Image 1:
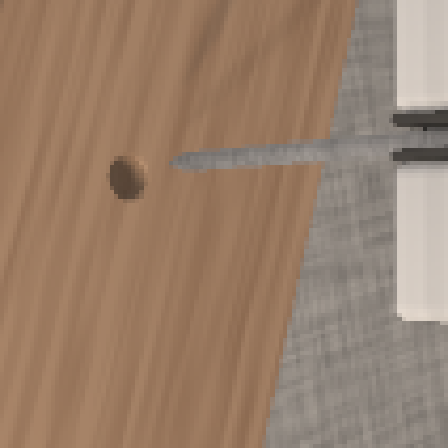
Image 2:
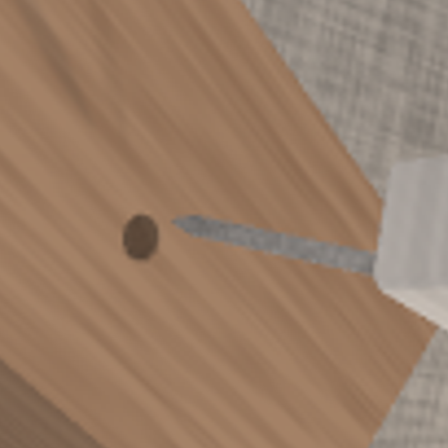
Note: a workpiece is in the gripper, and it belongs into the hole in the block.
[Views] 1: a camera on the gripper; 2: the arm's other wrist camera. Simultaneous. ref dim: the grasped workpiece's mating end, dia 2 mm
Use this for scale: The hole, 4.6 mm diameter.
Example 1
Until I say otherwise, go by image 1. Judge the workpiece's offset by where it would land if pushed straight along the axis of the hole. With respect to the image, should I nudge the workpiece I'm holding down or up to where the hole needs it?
down
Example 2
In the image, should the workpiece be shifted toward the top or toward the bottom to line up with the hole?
Toward the bottom
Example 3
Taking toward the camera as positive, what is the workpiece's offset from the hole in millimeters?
-2.1 mm
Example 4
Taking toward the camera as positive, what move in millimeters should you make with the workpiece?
2.1 mm
